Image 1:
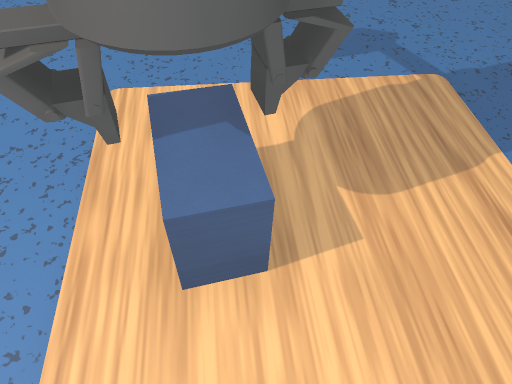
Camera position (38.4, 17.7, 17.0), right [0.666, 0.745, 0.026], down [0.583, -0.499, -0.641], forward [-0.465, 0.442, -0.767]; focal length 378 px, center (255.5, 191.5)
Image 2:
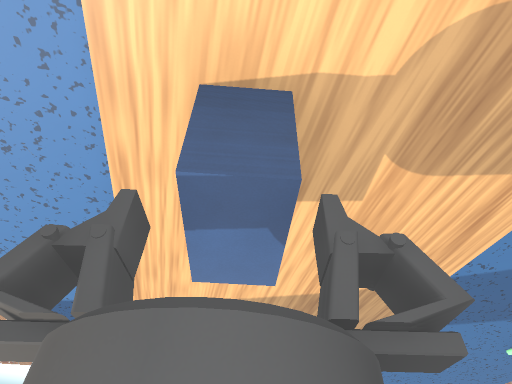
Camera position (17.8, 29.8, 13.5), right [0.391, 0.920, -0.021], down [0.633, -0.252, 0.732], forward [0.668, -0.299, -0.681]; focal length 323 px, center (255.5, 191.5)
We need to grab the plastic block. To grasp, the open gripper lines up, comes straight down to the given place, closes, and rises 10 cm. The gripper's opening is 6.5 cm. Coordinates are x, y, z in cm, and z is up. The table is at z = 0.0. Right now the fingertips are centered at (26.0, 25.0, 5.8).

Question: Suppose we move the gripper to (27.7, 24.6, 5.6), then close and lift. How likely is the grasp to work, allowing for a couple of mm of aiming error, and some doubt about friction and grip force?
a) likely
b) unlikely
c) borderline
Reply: c

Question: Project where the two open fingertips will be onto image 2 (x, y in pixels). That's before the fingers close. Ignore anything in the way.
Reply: (161, 232) and (317, 236)

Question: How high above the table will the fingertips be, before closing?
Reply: 5.6 cm
